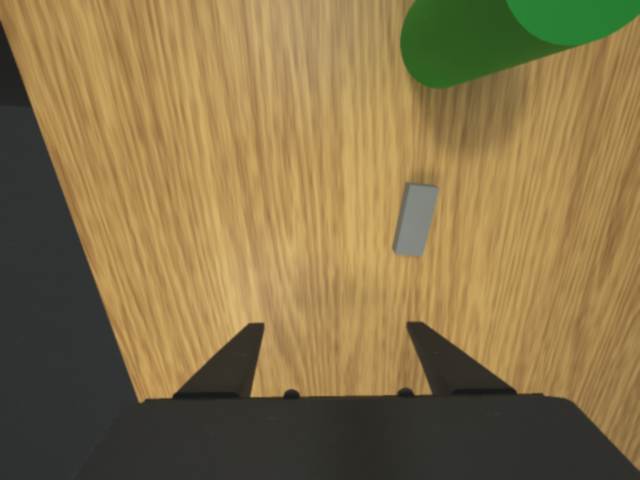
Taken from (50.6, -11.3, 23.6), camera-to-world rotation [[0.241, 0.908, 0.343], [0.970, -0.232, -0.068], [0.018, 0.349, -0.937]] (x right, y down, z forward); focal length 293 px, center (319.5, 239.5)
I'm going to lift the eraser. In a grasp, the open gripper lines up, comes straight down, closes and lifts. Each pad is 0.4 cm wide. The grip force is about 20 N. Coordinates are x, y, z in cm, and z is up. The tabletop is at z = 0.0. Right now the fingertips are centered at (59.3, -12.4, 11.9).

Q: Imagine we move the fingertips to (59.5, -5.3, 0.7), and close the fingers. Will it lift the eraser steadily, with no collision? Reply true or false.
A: true

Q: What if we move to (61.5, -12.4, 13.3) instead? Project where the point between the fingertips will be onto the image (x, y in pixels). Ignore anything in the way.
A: (348, 383)

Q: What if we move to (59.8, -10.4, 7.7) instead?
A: (364, 283)
